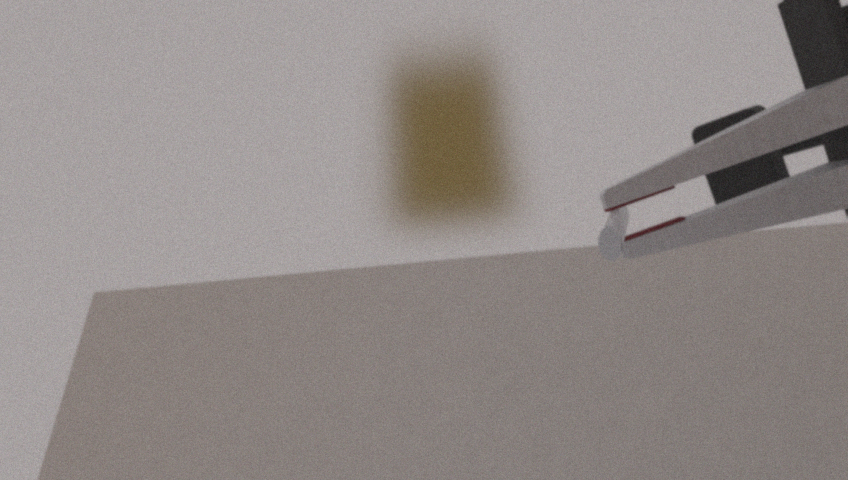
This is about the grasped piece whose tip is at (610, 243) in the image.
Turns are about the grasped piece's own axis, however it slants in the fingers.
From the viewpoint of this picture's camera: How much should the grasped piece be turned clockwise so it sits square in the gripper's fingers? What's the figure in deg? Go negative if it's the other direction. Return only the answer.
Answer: -13
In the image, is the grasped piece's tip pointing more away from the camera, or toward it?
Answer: toward
